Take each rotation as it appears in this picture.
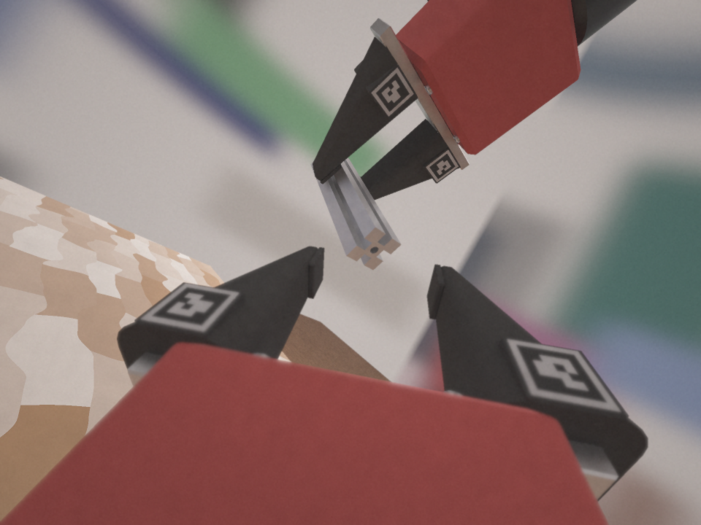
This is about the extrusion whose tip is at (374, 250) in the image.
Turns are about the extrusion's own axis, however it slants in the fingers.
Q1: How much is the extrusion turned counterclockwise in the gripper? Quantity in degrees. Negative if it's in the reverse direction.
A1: 5
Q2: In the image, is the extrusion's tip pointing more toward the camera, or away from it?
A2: Toward
